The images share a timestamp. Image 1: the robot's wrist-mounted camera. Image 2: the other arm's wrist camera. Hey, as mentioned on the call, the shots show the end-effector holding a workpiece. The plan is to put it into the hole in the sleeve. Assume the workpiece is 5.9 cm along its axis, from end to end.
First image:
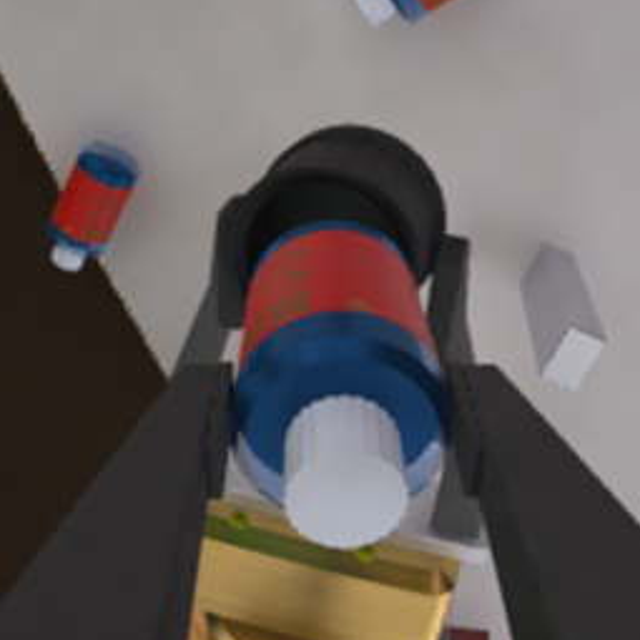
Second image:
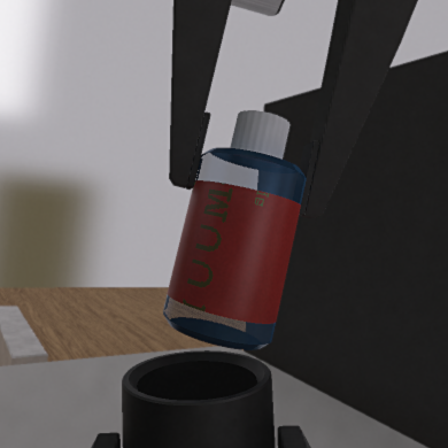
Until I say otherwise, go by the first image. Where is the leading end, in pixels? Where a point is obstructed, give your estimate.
[332, 294]
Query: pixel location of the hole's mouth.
[319, 263]
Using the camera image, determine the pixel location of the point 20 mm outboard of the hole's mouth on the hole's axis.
[289, 305]
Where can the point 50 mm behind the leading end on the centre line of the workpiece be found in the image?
[343, 458]
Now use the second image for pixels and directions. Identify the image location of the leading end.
[215, 332]
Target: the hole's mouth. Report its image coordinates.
[196, 372]
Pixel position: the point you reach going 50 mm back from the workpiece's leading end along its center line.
[256, 150]
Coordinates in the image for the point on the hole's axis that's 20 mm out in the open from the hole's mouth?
[194, 294]
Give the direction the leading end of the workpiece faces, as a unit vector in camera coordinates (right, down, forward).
[-0.23, 0.97, -0.10]
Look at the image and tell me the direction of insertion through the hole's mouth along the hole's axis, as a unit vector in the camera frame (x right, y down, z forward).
[0.04, 1.00, -0.09]
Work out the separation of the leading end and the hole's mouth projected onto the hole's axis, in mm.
10.3 mm
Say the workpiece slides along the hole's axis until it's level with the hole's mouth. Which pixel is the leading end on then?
[216, 372]
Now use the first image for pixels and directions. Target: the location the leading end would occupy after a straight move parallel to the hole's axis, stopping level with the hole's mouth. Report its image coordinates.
[345, 273]
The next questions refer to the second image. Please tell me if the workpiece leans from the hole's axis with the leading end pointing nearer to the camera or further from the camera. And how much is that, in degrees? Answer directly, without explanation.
nearer, 1°
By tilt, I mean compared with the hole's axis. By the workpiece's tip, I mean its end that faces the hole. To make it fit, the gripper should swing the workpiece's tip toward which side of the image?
Right
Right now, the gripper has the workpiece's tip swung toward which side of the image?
Left
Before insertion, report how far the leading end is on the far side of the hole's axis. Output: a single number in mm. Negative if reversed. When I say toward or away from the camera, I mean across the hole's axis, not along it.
-0.9
